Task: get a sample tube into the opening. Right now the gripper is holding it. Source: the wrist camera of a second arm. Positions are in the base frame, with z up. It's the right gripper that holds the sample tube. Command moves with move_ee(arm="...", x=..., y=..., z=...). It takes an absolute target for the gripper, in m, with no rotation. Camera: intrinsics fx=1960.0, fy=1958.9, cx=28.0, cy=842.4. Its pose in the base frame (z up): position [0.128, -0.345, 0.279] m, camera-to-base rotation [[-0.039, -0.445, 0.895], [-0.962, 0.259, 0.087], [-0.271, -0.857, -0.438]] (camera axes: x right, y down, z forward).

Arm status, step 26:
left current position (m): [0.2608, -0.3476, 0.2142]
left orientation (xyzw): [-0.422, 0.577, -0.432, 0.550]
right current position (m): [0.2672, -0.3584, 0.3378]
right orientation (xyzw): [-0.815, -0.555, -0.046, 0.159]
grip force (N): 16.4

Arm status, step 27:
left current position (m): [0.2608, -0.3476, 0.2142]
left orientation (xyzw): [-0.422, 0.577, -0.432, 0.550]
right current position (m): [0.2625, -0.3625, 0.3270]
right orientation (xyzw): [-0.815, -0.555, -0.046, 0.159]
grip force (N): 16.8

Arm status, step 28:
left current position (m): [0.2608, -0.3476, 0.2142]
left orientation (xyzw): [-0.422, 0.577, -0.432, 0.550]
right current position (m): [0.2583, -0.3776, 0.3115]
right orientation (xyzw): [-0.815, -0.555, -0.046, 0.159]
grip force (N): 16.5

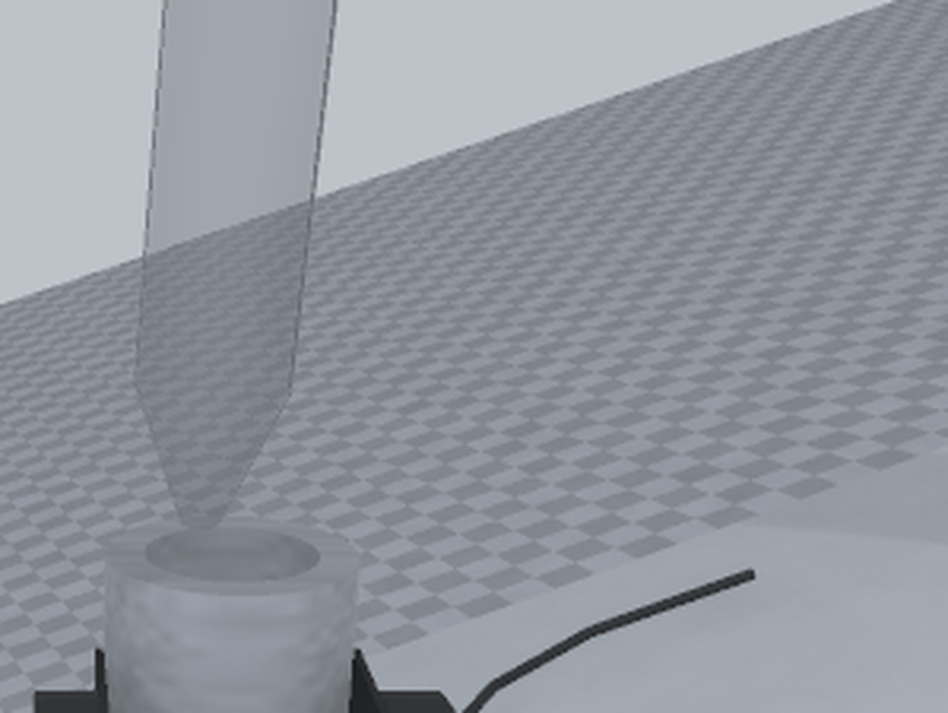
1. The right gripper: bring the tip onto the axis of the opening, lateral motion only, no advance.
move_ee(arm="right", x=0.2606, y=-0.3802, z=0.3108)
